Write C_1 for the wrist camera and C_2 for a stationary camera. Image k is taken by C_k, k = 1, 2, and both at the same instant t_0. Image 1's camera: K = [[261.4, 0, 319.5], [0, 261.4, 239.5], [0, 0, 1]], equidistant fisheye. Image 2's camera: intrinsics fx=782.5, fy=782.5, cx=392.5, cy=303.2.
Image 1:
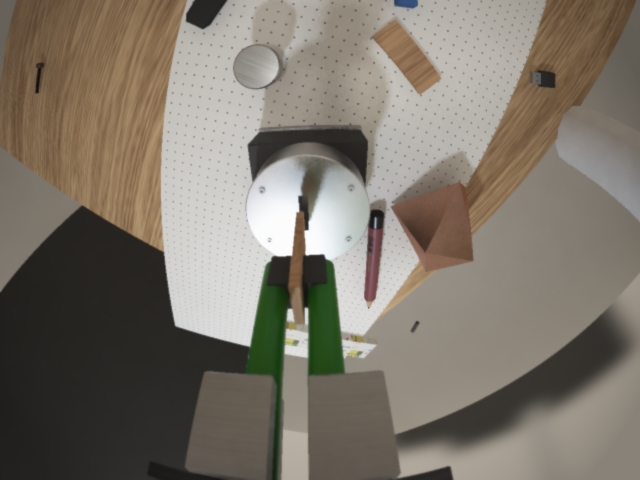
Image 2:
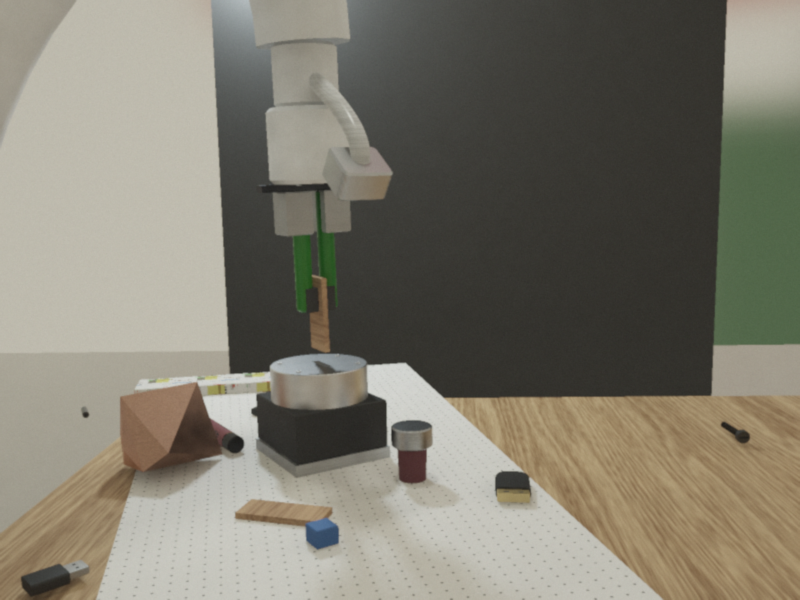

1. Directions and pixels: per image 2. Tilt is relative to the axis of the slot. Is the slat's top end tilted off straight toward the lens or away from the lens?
Toward the lens, 2 degrees.

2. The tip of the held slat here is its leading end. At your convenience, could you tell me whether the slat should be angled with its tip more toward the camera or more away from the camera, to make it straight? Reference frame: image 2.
Toward

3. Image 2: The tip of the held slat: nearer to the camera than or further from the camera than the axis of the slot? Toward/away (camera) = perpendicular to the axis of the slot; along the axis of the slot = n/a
further

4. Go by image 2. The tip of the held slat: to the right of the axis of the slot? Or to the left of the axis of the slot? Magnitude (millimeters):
left, 1 mm

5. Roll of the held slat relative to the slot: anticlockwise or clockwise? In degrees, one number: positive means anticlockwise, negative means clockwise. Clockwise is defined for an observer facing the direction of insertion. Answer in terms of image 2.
1

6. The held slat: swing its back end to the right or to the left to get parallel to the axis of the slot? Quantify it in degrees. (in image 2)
right, 1°

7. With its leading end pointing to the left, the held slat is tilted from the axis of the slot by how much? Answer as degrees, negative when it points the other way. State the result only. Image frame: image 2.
-1

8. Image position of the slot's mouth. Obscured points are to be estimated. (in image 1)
(303, 213)

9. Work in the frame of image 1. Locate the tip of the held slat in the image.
(301, 229)

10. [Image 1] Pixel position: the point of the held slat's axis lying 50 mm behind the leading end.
(298, 287)

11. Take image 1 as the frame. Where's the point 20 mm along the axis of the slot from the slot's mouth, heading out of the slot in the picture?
(301, 231)

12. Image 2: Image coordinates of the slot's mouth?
(321, 363)

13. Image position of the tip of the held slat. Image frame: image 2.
(320, 349)

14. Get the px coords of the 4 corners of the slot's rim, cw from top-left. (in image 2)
(311, 361), (318, 360), (332, 366), (325, 367)

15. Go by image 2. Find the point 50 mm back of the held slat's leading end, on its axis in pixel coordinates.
(317, 291)

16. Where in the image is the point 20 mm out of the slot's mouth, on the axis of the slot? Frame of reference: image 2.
(321, 340)

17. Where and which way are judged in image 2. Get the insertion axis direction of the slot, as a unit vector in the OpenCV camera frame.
[0.02, 0.99, 0.14]

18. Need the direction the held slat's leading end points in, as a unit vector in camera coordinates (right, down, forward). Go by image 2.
[0.03, 0.98, 0.18]

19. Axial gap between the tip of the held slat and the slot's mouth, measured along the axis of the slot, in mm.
11 mm

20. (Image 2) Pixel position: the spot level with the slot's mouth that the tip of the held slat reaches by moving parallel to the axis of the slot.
(321, 362)

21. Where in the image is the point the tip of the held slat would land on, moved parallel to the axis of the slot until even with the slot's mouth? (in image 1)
(302, 219)

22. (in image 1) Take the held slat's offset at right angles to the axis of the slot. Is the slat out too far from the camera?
Yes
